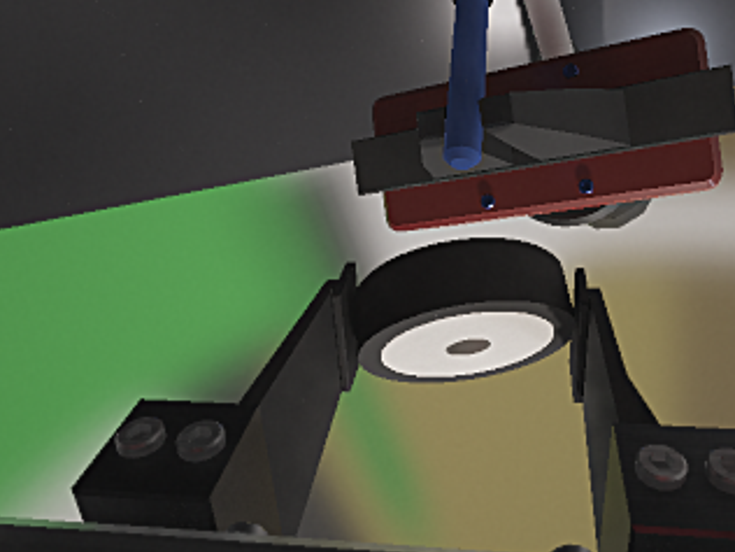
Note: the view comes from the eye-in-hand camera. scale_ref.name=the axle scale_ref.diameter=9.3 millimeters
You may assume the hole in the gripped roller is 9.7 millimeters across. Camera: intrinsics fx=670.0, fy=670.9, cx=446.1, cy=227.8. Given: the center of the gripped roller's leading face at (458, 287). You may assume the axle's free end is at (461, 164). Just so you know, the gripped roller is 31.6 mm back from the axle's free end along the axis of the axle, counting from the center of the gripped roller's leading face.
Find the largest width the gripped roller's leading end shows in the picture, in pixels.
211 px
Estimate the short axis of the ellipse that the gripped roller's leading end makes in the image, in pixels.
88 px
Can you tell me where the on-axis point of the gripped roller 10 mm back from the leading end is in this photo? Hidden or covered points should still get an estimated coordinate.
(465, 330)
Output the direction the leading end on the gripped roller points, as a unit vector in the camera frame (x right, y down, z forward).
[-0.14, -0.86, 0.49]
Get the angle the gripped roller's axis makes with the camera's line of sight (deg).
65.7°
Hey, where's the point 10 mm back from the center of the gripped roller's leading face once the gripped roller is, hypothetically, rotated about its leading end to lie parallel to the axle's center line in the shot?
(455, 331)
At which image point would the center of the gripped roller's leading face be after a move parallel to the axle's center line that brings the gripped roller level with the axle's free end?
(466, 167)
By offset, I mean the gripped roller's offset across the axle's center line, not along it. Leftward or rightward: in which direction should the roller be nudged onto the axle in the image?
Leftward
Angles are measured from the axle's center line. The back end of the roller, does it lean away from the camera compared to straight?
No
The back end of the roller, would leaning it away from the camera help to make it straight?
Yes
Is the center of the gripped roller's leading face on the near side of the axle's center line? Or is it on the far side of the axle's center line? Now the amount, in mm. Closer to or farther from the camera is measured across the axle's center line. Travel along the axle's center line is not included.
Far side, 1.2 mm
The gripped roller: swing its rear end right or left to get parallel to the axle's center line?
Left
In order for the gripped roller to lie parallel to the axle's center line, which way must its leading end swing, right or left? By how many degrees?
Right, 11.7°
